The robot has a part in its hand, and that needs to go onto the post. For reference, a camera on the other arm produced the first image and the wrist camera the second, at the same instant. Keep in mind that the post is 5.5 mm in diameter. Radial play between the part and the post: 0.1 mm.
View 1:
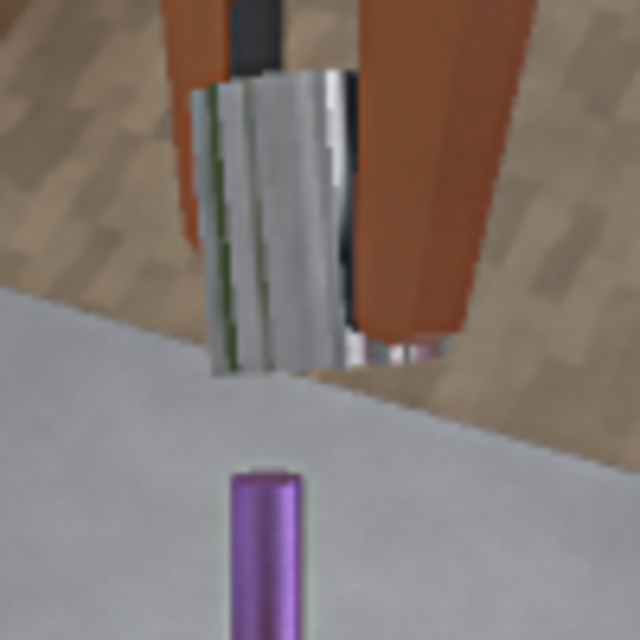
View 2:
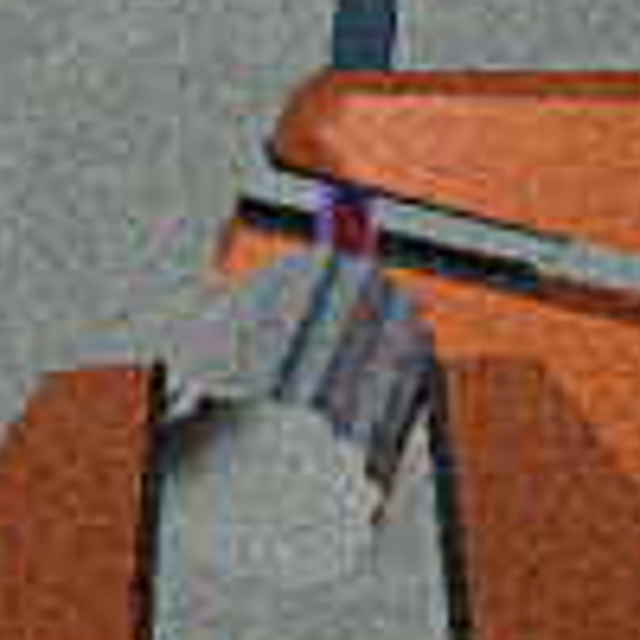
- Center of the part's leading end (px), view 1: (331, 367)
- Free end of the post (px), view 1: (268, 478)
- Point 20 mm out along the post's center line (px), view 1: (268, 208)
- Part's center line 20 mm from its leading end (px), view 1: (309, 100)
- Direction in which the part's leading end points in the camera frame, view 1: [0.08, 0.99, -0.07]
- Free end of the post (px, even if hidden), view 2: (334, 338)
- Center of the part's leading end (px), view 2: (328, 338)
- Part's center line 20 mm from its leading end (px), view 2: (265, 482)
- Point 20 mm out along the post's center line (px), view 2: (320, 477)
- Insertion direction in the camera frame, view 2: [0.08, -0.34, 0.94]
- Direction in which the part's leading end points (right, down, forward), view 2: [0.25, -0.34, 0.91]
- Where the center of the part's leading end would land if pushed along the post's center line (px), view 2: (333, 287)
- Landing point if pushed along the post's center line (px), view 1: (330, 472)
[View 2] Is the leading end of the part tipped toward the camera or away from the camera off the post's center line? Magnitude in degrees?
Toward, 1°
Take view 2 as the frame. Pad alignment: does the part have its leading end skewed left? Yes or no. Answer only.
No
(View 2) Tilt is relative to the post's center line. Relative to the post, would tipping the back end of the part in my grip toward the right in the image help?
Yes
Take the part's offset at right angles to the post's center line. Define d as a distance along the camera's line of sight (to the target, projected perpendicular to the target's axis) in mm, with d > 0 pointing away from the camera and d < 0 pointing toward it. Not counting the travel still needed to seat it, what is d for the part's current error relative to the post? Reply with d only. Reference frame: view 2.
-5
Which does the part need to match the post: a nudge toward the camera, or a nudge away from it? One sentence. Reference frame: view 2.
It needs a nudge away from the camera.
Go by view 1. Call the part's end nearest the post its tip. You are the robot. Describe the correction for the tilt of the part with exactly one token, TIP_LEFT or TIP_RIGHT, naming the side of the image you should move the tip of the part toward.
TIP_LEFT
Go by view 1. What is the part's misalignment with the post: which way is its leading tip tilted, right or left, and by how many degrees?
Right, 5 degrees
